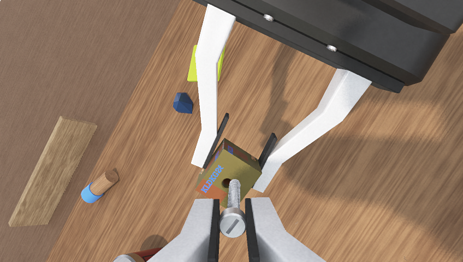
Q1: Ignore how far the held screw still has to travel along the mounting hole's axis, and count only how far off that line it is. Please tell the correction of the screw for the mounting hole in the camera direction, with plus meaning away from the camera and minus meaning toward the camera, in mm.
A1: +12 mm
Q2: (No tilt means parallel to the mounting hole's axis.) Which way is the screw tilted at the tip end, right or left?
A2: Right
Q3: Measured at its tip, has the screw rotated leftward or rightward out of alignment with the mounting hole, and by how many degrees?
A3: Rightward, 3°
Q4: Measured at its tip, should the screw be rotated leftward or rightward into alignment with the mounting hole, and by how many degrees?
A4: Leftward, 3°
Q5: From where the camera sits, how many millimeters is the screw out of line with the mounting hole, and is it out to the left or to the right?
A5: 4 mm, to the right
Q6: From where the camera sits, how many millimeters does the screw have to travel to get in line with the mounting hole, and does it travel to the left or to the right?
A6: 4 mm, to the left
